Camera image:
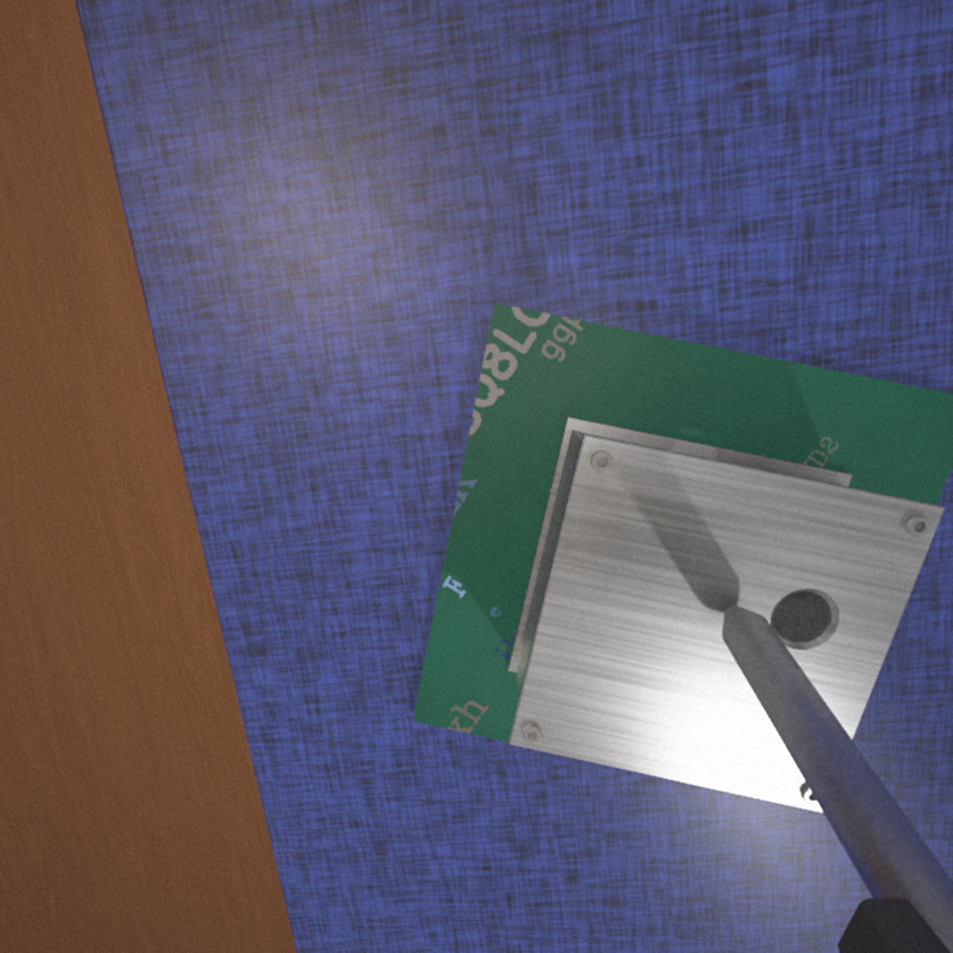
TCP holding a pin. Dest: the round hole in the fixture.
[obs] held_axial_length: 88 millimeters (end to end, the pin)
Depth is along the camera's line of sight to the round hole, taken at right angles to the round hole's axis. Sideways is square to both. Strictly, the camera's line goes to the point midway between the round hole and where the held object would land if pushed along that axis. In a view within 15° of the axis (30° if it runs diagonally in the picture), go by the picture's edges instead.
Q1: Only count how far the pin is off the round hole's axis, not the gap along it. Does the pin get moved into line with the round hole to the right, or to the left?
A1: right

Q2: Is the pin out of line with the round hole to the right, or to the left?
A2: left

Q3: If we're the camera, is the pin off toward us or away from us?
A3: toward us

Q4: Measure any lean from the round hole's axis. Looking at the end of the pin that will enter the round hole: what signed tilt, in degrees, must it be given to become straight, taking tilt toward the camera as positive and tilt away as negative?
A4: -13°
